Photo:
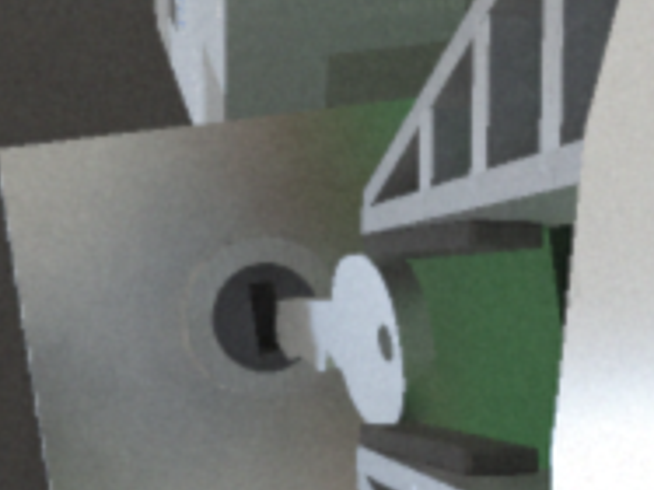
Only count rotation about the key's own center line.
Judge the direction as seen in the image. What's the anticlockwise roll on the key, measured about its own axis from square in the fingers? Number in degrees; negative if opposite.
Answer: +10.6
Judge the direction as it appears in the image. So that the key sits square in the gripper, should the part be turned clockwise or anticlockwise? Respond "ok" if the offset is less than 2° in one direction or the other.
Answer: Clockwise
